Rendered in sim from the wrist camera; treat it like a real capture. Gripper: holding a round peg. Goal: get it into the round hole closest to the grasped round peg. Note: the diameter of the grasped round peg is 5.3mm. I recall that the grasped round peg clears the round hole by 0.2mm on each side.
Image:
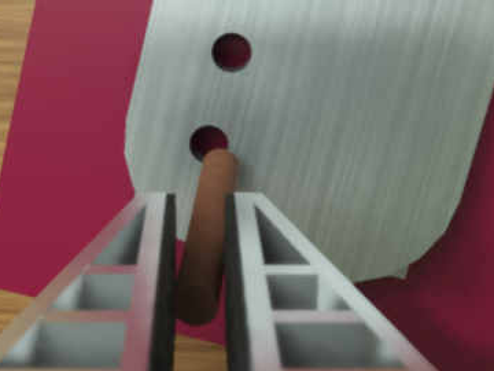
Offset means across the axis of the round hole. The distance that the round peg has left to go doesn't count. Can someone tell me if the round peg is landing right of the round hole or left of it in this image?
It's landing right of it.

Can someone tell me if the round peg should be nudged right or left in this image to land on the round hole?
It should be nudged left.

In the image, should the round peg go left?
Yes

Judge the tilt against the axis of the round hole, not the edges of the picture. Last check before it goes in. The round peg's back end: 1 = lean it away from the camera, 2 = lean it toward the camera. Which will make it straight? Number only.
2

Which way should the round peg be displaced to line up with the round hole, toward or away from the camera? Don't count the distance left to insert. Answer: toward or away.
toward

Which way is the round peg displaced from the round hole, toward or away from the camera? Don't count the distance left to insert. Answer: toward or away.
away
